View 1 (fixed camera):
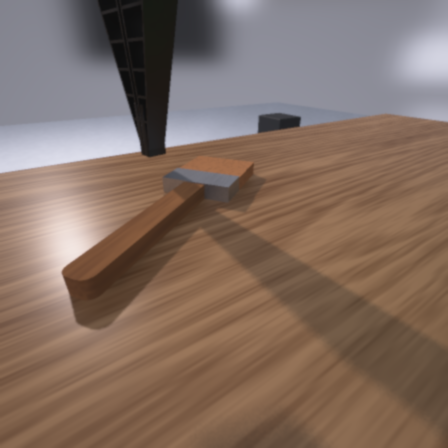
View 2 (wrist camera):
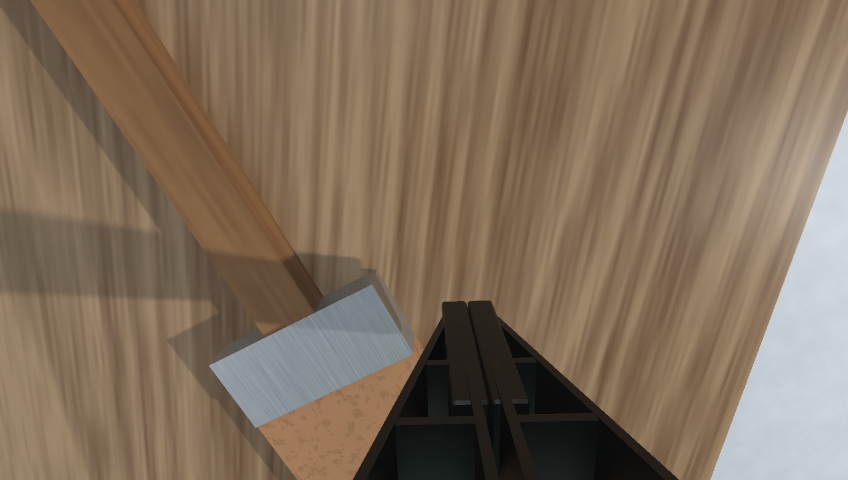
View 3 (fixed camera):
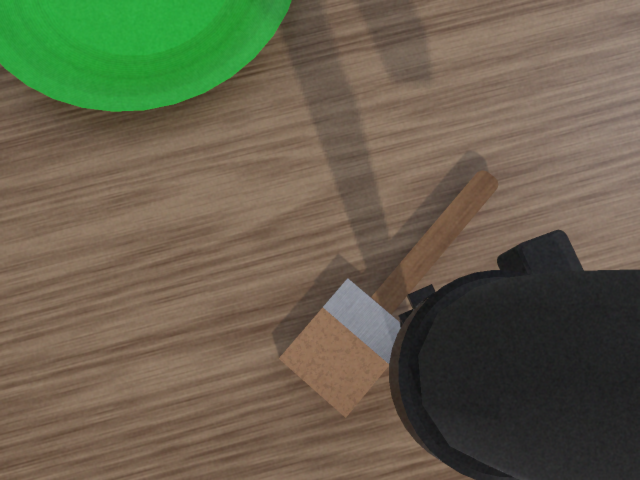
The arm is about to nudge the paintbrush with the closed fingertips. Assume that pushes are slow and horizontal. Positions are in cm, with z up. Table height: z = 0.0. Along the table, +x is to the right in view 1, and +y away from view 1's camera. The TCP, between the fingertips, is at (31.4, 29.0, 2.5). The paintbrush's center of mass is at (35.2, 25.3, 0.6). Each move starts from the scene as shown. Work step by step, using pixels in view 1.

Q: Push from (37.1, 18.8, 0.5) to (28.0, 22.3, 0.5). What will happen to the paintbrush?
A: Center of mass: (194, 190)
Path: (215, 234) to (89, 208)
Looking along the push, its line passes 5.4 cm left of the center of mass.
Pushing on the left turns it clockwise.
Answer: It slides, and turns clockwise by about 40° (seen from above).

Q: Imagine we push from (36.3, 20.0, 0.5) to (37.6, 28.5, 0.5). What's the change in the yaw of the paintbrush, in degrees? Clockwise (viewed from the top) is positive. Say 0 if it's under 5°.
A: Center of mass: (194, 190)
Path: (203, 225) to (223, 178)
Looking along the push, its line passes 1.8 cm right of the center of mass.
Pushing on the right turns it counterclockwise.
Answer: -16

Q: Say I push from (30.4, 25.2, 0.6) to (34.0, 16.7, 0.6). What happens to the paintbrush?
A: Center of mass: (194, 190)
Path: (133, 190) to (157, 252)
Looking along the push, its line passes 4.5 cm right of the center of mass.
Pushing on the right turns it counterclockwise.
Answer: It slides, and turns counterclockwise by about 20° (seen from above).

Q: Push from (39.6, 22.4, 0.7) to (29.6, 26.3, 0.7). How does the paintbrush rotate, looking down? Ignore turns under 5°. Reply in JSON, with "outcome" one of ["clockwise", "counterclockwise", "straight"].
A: Center of mass: (194, 190)
Path: (251, 205) to (127, 184)
Looking along the push, its line passes 1.1 cm left of the center of mass.
Pushing on the left turns it clockwise.
Answer: {"outcome": "clockwise"}

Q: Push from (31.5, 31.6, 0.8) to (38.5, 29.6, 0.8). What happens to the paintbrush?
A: Center of mass: (194, 190)
Path: (162, 163) to (233, 170)
Looking along the push, its line passes 5.0 cm left of the center of mass.
Pushing on the left turns it clockwise.
Answer: It slides, and turns clockwise by about 25° (seen from above).

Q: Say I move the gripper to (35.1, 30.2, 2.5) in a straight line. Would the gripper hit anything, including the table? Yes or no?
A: Path of the gripper's tip: (153, 154) to (196, 150)
Height above the table: 2.5 cm to 2.5 cm
Nothing is in the way.
Answer: No

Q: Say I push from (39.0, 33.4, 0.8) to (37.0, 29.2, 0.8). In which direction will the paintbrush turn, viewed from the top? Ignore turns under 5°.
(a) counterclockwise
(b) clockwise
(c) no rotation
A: Center of mass: (194, 190)
Path: (236, 158) to (217, 172)
The line of the push goes through the center of mass.
That leaves almost no lever to turn it.
Answer: c

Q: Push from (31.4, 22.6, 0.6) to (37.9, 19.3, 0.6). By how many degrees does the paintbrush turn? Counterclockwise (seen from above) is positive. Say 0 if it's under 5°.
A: Center of mass: (194, 190)
Path: (137, 205) to (228, 229)
Looking along the push, its line passes 4.2 cm right of the center of mass.
Pushing on the right turns it counterclockwise.
Answer: 39
